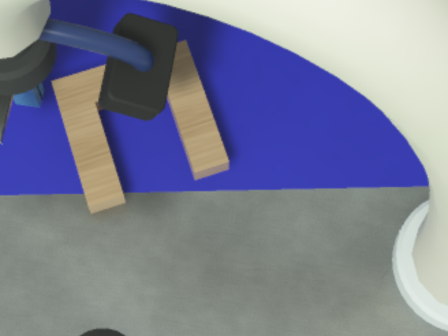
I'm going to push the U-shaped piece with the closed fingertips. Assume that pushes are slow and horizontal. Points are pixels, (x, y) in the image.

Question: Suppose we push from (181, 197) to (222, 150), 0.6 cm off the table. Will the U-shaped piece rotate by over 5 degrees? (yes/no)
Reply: yes
